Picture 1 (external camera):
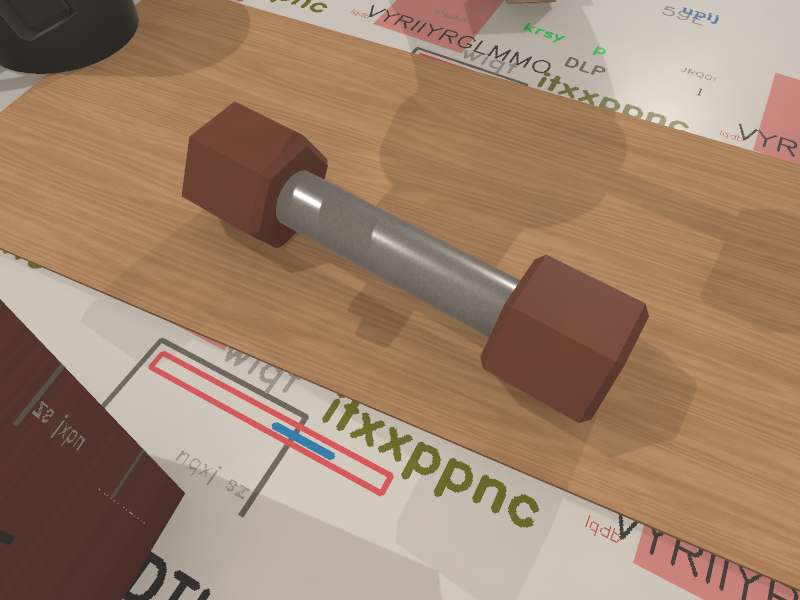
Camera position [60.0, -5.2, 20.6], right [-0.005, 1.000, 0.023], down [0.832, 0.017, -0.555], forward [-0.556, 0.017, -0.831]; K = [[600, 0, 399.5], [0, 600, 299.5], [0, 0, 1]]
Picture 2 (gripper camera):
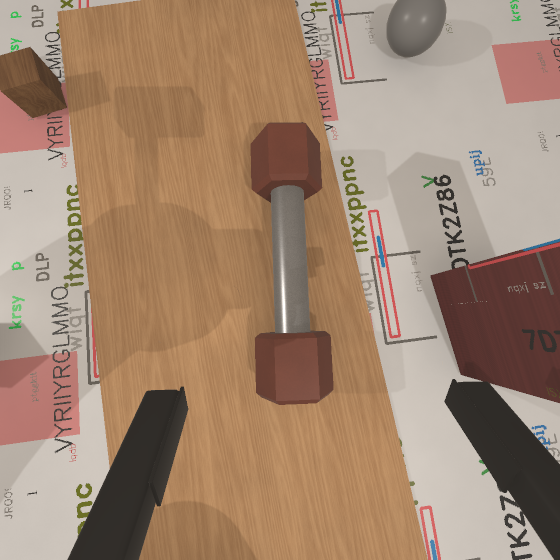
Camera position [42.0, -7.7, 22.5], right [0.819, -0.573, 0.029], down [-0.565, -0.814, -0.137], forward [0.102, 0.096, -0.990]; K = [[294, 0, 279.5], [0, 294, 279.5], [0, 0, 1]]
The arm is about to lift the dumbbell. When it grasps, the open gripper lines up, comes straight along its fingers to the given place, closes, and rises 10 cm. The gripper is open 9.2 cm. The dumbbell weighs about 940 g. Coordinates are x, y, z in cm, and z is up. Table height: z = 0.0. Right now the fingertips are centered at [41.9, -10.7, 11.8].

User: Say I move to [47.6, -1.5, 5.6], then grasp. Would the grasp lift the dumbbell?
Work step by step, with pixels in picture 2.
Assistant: Open fingertips: [212, 184] and [363, 183]
Their height above the table: 5.6 cm
Way in: clear.
Between the pads: nothing. They close 1.7 cm short of it.
Answer: No.

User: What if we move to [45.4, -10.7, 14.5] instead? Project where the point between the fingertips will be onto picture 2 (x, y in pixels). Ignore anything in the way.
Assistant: [438, 340]
